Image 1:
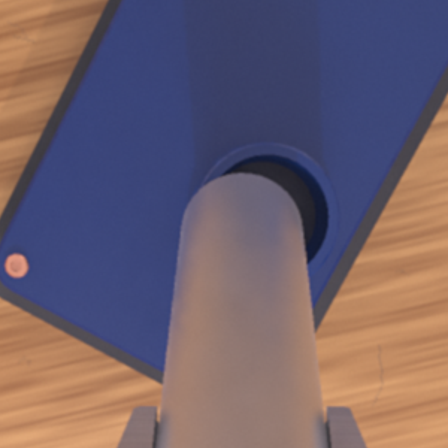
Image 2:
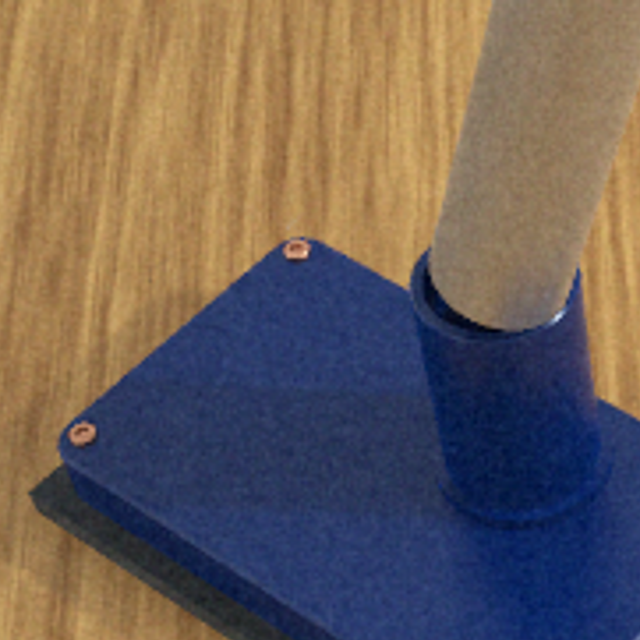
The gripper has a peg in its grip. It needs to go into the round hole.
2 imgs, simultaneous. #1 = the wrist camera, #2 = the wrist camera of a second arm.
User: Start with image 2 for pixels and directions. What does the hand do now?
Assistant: Tilt the peg's back end 18° to the left and 7° away from the viewer, pivoting on its tip. Move the peg 1 mm to the left and 5 mm away from the viewer. Then push it straight in.
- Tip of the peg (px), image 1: [241, 232]
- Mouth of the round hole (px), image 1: [267, 217]
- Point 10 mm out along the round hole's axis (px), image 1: [268, 218]
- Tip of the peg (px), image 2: [499, 273]
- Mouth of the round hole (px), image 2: [494, 278]
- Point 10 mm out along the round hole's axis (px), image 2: [486, 228]
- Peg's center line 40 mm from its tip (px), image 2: [559, 69]
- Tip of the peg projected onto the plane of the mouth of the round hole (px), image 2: [504, 301]
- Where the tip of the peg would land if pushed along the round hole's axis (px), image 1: [241, 231]
